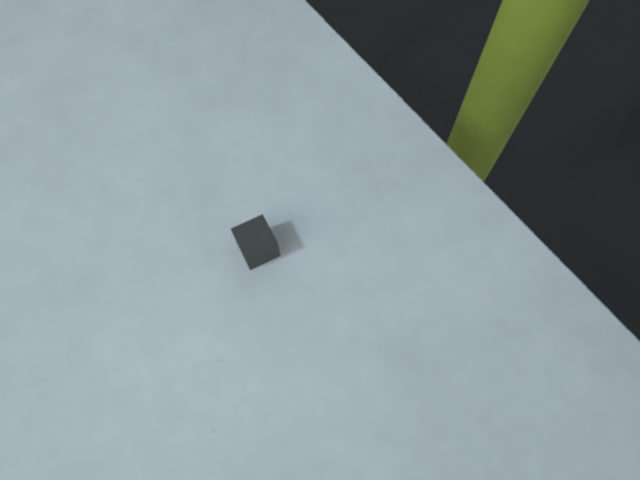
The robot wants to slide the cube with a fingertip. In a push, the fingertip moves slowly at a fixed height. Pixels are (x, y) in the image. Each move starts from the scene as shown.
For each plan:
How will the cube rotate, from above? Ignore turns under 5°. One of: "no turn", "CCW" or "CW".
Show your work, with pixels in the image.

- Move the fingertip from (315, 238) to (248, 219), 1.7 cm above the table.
Center of mass: (256, 242)
Looking along the push, its line passes 1.1 cm right of the center of mass.
Pushing on the right turns it counterclockwise.
Answer: CCW

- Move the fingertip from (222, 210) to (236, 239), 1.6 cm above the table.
Center of mass: (256, 242)
Looking along the push, its line passes 1.0 cm right of the center of mass.
Pushing on the right turns it counterclockwise.
Answer: CCW
